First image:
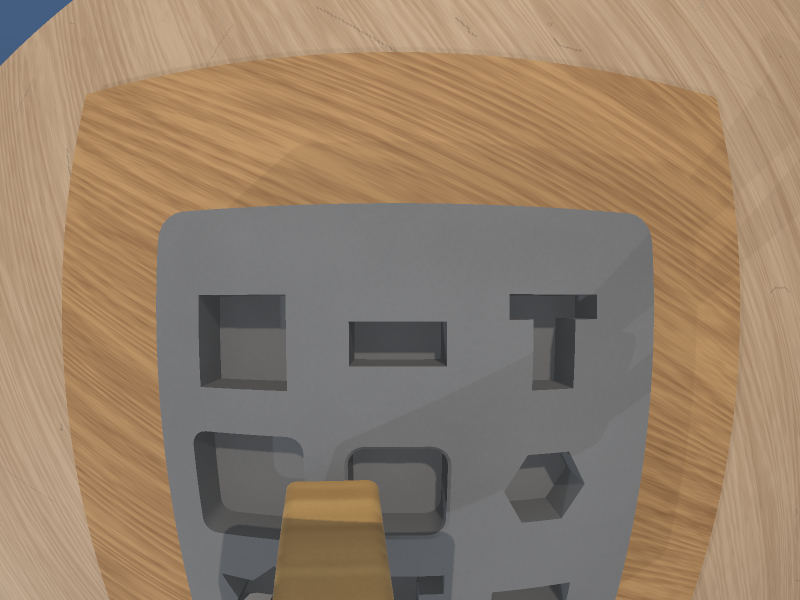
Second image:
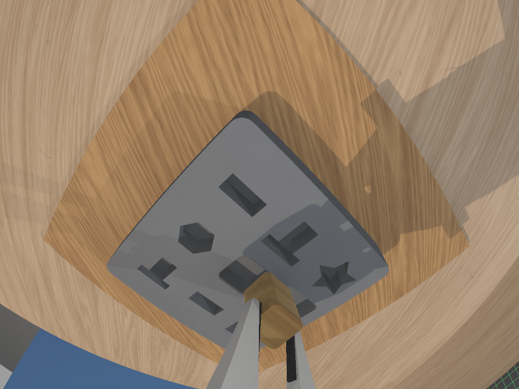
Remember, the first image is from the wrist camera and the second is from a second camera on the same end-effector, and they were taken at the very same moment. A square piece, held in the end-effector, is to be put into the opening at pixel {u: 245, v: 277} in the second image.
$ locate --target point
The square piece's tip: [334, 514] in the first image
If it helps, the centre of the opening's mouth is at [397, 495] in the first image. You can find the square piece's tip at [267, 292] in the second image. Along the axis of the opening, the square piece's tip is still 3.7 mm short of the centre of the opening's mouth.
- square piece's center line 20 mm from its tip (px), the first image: [335, 587]
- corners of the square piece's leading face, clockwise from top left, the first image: [285, 481], [378, 479], [378, 541], [295, 543]
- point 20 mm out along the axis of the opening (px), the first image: [398, 542]
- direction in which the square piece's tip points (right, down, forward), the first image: [-0.12, -0.28, 0.95]
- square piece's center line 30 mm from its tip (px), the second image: [274, 325]
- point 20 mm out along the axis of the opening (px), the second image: [241, 305]
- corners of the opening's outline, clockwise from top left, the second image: [216, 275], [244, 254], [274, 277], [245, 296]
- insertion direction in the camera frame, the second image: [0.05, -0.45, 0.89]
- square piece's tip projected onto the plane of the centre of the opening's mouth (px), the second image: [267, 287]
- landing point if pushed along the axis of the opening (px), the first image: [336, 506]
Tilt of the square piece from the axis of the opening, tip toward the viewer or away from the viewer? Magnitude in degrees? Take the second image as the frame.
away, 17 degrees
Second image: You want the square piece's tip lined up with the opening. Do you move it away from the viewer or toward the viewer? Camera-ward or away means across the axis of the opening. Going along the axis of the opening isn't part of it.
toward
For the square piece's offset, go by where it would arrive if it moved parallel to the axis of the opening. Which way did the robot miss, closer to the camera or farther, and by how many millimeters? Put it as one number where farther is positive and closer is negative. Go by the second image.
+6.7 mm
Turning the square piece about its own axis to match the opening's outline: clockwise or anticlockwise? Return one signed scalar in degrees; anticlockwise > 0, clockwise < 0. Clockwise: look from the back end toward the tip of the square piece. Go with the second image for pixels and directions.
0
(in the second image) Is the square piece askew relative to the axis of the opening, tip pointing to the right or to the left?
left
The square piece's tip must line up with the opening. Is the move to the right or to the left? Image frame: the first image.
right
